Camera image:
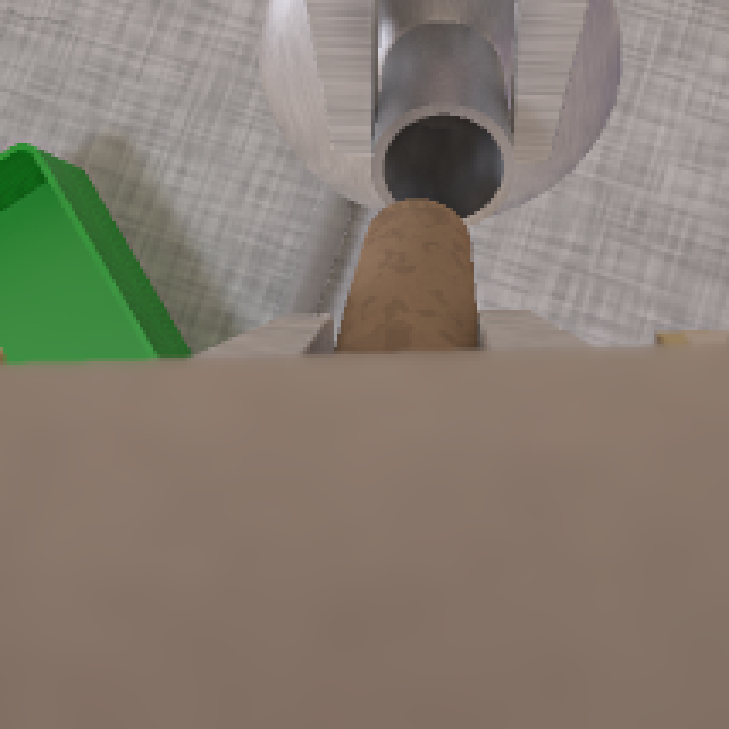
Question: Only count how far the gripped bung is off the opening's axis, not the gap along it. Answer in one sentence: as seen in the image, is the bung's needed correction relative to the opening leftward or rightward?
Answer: Its needed correction is rightward.

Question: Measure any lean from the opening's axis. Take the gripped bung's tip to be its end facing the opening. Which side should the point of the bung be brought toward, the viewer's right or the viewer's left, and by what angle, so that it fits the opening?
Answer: The viewer's left, 2°

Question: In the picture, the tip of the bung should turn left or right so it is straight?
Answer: left

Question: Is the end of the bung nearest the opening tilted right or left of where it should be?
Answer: right

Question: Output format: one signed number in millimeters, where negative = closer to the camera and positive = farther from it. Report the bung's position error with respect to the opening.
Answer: 5

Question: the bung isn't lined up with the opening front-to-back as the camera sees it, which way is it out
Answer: back, away from the camera
